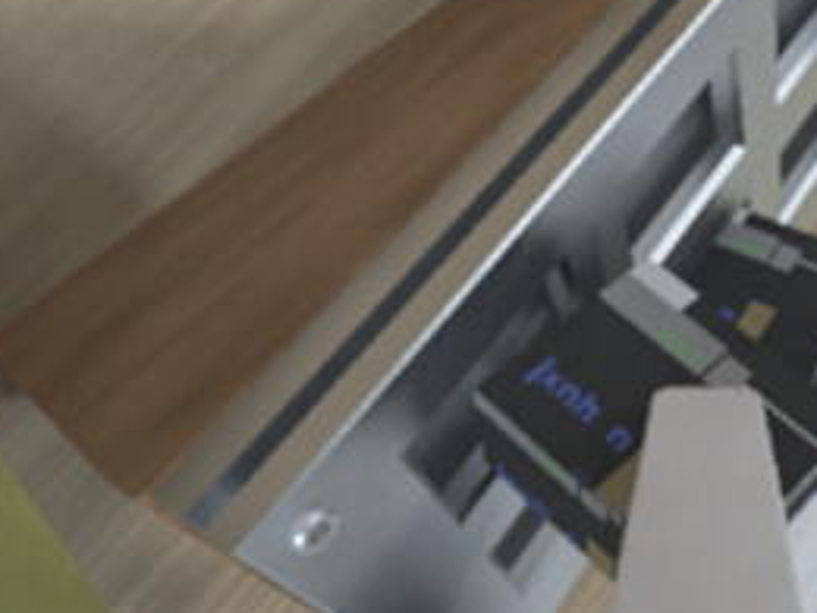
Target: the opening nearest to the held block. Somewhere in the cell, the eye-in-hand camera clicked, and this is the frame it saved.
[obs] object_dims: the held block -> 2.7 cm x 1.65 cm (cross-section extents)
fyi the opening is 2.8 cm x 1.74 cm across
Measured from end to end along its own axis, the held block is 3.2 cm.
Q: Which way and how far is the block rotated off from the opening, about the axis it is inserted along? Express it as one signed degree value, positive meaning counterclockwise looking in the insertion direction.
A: -10°

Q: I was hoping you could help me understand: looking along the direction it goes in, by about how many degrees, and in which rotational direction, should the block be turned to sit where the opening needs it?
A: 10° counterclockwise

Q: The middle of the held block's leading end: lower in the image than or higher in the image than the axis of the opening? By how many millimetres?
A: Higher, 7 mm

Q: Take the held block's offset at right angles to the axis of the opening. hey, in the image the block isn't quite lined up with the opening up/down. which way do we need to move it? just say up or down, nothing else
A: down

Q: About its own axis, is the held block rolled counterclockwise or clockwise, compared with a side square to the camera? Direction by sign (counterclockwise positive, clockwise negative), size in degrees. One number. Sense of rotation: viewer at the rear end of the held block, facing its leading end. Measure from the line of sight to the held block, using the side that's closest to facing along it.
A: -26

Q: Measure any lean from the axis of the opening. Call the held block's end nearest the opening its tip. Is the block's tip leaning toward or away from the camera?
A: It's leaning toward the camera.

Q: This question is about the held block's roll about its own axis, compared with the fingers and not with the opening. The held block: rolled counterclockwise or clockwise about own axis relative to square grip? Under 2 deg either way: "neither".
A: Clockwise

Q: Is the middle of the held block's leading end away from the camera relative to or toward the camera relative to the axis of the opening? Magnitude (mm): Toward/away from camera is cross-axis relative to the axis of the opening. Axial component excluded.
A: Away, 1 mm

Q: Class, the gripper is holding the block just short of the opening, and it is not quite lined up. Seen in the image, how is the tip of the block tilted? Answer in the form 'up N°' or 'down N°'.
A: up 13°

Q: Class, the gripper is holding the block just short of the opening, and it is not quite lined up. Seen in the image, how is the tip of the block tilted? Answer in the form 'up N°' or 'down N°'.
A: up 13°

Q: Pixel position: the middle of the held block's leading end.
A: [565, 358]

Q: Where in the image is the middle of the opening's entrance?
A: [512, 392]

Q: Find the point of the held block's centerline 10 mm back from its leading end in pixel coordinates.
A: [624, 409]

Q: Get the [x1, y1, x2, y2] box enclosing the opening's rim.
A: [409, 265, 592, 516]

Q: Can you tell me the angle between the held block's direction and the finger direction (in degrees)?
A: 48 deg

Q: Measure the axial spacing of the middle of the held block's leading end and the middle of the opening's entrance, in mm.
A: 4 mm

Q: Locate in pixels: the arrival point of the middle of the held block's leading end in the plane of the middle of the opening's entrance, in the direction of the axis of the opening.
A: [541, 346]

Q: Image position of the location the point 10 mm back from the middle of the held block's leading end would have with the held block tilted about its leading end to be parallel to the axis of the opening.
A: [633, 391]

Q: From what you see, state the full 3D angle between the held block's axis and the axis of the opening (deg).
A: 14 deg
